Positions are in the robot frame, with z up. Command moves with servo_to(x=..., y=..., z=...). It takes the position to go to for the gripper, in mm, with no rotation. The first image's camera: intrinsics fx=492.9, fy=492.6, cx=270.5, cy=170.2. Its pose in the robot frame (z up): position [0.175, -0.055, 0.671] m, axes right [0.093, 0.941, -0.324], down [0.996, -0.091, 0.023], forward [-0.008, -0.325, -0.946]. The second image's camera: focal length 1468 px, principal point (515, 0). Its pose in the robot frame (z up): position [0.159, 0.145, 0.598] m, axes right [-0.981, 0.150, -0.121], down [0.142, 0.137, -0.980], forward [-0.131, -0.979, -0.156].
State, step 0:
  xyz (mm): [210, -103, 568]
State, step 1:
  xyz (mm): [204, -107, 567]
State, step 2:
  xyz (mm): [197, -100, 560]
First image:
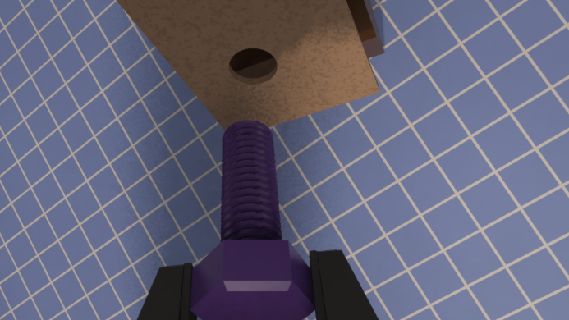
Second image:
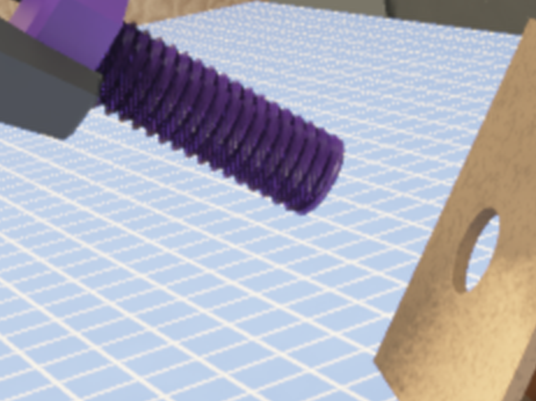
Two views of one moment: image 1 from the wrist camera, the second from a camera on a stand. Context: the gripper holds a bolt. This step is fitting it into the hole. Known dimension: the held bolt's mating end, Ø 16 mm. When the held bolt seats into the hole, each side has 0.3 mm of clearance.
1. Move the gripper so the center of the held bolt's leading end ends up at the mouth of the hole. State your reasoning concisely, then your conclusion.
Now at [197, -100, 560]
Move by [-26, -3, -19]
x: 197 - 26 = 171
y: -100 - 3 = -103
z: 560 - 19 = 541
So: servo_to(x=171, y=-103, z=541)

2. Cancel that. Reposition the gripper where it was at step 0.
servo_to(x=210, y=-103, z=568)

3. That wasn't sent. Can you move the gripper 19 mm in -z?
servo_to(x=197, y=-100, z=541)
